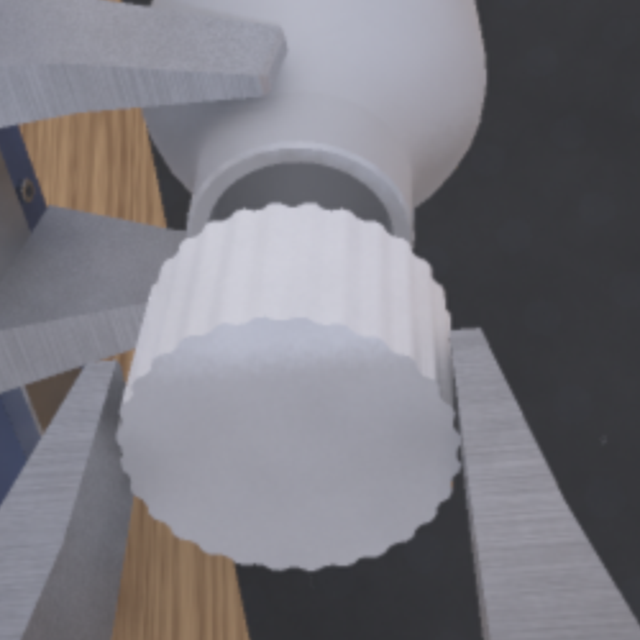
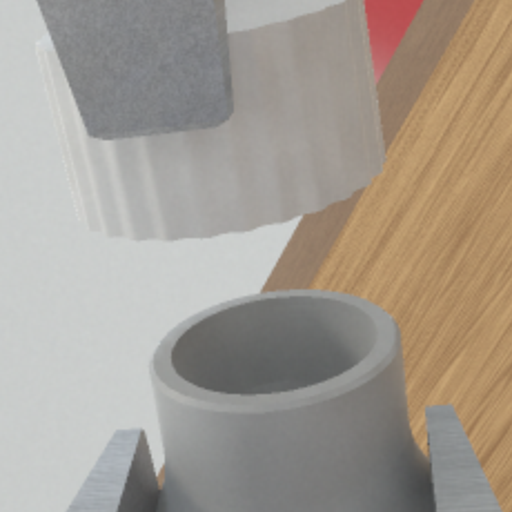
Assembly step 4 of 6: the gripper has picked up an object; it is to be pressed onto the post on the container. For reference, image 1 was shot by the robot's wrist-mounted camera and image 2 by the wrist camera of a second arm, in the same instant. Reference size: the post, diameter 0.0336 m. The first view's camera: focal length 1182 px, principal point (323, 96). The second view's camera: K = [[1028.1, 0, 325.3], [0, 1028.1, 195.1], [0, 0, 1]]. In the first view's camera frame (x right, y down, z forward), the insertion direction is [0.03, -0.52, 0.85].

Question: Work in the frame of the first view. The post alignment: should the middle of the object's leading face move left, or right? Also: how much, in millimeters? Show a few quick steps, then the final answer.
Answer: Leading end at (298, 329), post at (300, 239)
Gap along the axis ≈ 22.4 mm
Pushed straight on, it lands at (305, 223)
Its miss has a component of 3.9 px right
Scale that way ≈ 6.82 px/mm
Offset = 3.9 / 6.82 = 0.6 mm
So: 0.6 mm left

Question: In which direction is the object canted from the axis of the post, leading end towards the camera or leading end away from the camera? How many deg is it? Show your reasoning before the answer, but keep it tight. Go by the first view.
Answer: If it were straight, the object would be seen about 43° from end-on
It's seen about 40° from end-on
Its tail end leans 43 - 40 = 3° towards the camera, so its leading end points away from the camera
So: 3° away

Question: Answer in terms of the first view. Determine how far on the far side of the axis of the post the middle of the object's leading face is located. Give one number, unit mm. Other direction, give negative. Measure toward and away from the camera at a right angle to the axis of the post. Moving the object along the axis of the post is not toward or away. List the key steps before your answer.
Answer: The first view: leading end at (298, 329), post at (300, 239)
The second view: leading end at (232, 180), post at (274, 340)
Let g be the gap along the axis, d the offset away from the first view's camera, and s the offset to the right in the first view
s ≈ 0.6 mm
In the first view it looks 11.6 mm out along the axis: 0.62 g + 0.79 d = 11.6
In the second view it looks 20.8 mm out along the axis: 0.89 g - 0.16 d + 0.42 s = 20.8
Solving: g = 22.5 mm, d = -3.0 mm
So: -3.0

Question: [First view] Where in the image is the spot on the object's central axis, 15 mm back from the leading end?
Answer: (291, 411)

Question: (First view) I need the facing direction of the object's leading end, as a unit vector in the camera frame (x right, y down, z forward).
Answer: [0.03, -0.48, 0.88]

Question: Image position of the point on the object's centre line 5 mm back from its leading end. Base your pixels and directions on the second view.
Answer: (225, 143)

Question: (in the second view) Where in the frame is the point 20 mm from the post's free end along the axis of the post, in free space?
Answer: (255, 199)

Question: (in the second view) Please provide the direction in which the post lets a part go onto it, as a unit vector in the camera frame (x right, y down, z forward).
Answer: [0.11, 0.94, 0.33]

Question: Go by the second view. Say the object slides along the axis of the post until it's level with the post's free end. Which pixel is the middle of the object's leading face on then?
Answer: (255, 338)

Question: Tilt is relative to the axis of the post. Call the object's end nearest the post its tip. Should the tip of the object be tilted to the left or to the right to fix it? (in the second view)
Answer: The tip should be tilted to the left.

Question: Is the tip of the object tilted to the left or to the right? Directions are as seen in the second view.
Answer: The tip is tilted to the right.
